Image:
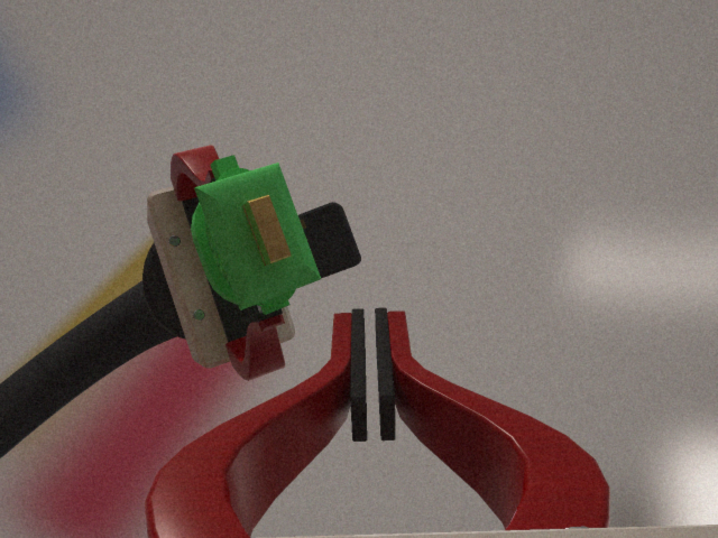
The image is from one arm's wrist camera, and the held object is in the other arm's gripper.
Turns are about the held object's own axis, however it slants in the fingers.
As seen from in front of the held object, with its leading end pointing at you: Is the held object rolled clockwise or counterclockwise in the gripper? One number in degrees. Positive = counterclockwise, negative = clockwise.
+2.6
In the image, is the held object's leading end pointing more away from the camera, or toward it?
toward
